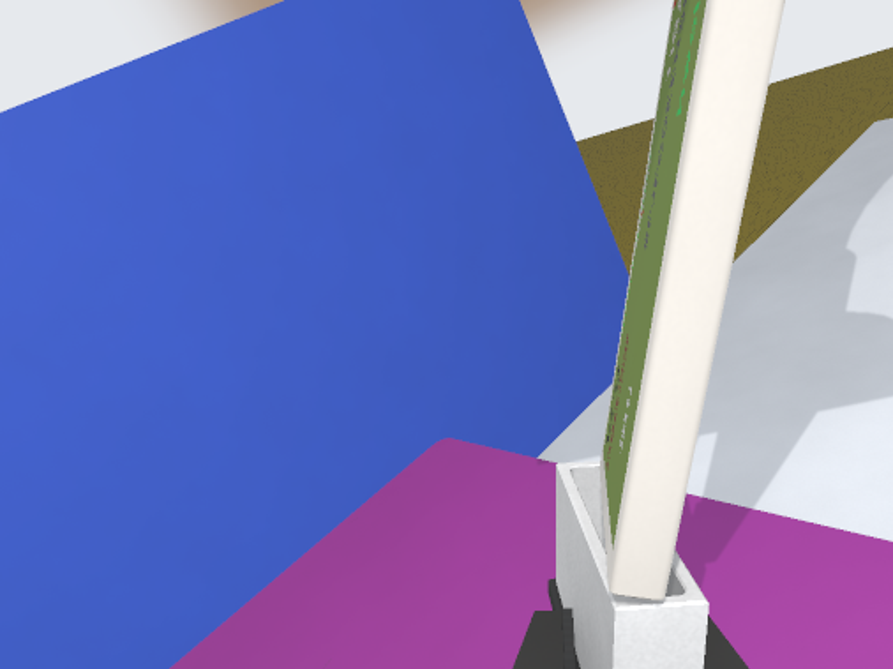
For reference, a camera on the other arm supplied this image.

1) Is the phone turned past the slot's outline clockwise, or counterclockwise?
clockwise
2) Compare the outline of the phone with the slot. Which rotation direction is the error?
Clockwise
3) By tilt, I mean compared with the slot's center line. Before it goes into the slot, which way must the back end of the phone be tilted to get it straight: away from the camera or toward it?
The back end must be tilted 1.6° toward the camera.
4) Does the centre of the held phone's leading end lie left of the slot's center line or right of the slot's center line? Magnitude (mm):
1.4 mm right
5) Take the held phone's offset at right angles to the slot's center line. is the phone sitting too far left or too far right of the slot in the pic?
too far right
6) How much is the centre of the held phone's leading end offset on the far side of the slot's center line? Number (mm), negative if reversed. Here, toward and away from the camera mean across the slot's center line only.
-3.4
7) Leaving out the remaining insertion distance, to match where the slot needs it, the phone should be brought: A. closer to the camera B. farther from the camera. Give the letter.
B
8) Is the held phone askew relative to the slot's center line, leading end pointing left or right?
left
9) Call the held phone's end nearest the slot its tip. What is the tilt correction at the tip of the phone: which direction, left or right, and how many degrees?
Right, 6.9°
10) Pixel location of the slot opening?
(617, 518)
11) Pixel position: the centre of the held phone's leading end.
(625, 522)
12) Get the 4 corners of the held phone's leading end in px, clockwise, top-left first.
(601, 468), (635, 473), (661, 601), (611, 594)
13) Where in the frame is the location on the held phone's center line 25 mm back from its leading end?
(650, 381)
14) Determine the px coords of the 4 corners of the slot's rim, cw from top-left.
(569, 466), (611, 464), (688, 593), (627, 598)
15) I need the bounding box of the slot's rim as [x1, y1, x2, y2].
[569, 464, 688, 598]
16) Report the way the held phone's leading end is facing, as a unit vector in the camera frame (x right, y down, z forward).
[-0.12, 0.94, 0.32]
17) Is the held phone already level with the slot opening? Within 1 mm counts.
yes
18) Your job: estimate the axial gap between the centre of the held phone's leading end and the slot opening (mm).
1.0
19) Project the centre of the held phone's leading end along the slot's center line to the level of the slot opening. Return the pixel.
(625, 527)
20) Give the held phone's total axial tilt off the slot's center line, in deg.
7.0
